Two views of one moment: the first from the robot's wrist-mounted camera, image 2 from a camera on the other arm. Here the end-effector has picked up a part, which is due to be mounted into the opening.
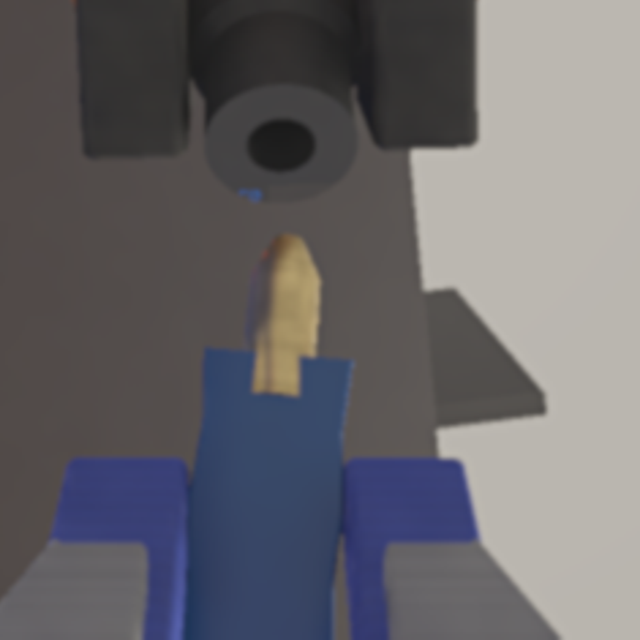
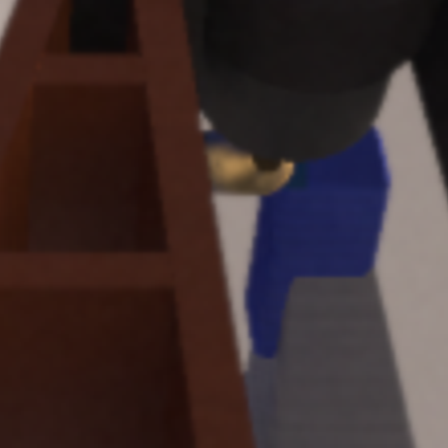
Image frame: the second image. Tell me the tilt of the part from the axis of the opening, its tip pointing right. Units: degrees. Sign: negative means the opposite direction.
14

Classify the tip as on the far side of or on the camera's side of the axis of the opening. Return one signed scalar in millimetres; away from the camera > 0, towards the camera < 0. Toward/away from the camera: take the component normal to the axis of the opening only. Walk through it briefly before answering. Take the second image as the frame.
The second image: tip at x=268, y=157, opening at x=286, y=73
The first image: tip at x=288, y=239, opening at x=281, y=145
Let g be the gap along the axis, d the offset away from the second image's camera, and s the offset to the right in the second image
s ≈ 0.1 mm
In the second image it looks 6.1 mm out along the axis: 0.49 g - 0.87 d = 6.1
In the first image it looks 7.4 mm out along the axis: 0.65 g + 0.74 d - 0.18 s = 7.4
Solving: g = 11.8 mm, d = -0.4 mm
=> -0.4

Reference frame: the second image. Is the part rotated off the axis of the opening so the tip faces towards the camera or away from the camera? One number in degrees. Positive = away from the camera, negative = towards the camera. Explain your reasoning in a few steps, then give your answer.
Tip at x=268, y=157
10 mm back along its center line: x=234, y=159
If it were straight, that would be at x=253, y=218
The difference has a component of 46.1 px away from the camera
At about 11.98 px/mm, that's 46.1 / 11.98 = 3.8 mm
Its back end leans asin(3.8 / 10) = 22° that way, so its tip points towards the camera
=> -22

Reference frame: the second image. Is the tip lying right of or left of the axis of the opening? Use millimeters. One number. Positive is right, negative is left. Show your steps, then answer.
Tip at x=268, y=157, opening at x=286, y=73
Gap along the axis ≈ 11.8 mm
Pushed straight in, it lands at x=287, y=78
Its miss has a component of 1.8 px right
Scale that way ≈ 15.06 px/mm
Offset = 1.8 / 15.06 = 0.1 mm
=> 0.1
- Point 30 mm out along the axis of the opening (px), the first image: x=300, y=427
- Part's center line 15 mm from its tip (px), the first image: x=272, y=431
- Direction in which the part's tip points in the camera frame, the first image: [0.09, -0.87, 0.49]
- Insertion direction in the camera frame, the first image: [-0.03, -0.57, 0.82]
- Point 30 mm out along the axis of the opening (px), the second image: x=240, y=261
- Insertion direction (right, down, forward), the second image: [-0.01, -0.54, -0.84]
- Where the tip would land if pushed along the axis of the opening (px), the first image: x=281, y=142
